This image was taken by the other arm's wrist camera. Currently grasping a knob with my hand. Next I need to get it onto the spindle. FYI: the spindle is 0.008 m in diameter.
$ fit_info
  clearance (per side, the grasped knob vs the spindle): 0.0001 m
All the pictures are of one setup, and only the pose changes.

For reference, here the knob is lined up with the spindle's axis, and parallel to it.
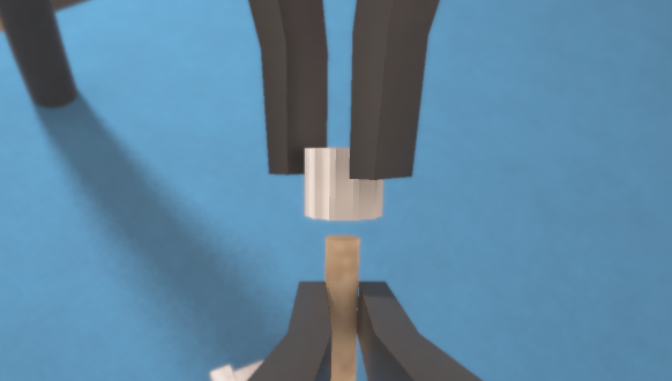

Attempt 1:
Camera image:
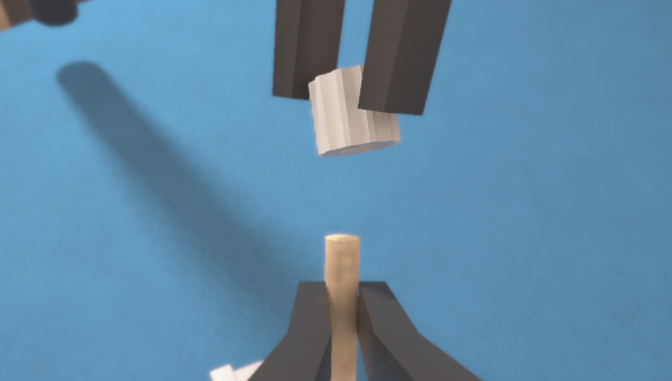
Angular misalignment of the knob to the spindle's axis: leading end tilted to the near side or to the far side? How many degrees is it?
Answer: Near side, 6.9°

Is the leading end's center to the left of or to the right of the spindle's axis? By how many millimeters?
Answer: Right, 3.3 mm

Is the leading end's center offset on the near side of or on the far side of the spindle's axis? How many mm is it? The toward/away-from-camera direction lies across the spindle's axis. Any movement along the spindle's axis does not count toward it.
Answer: Near side, 2.7 mm
